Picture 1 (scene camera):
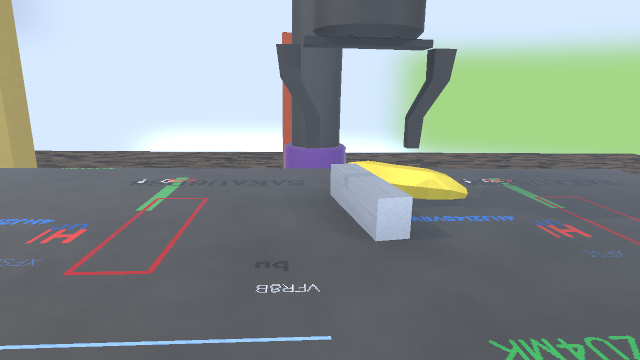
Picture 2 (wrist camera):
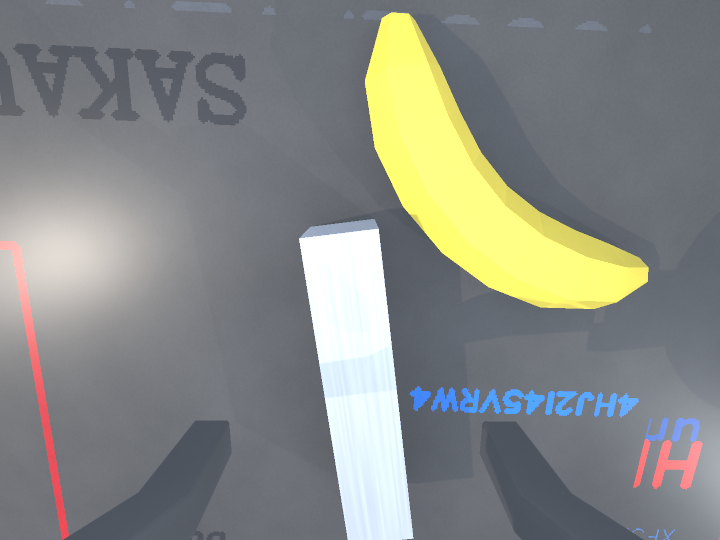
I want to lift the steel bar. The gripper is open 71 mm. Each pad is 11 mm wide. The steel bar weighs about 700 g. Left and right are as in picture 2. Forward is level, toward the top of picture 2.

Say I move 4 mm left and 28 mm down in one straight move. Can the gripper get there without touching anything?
Yes
